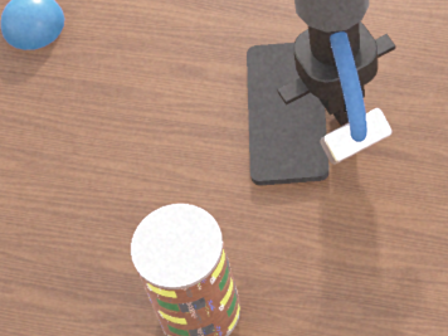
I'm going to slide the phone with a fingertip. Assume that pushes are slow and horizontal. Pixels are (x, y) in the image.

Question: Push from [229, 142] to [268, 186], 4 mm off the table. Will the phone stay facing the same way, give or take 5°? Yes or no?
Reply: No
